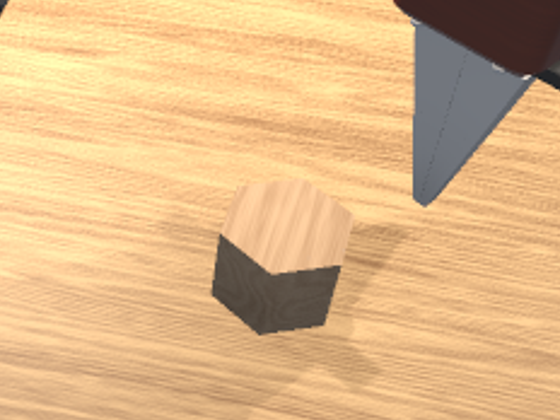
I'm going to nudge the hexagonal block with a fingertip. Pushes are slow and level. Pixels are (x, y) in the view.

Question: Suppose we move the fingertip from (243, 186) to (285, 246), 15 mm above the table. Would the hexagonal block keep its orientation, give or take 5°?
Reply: No.
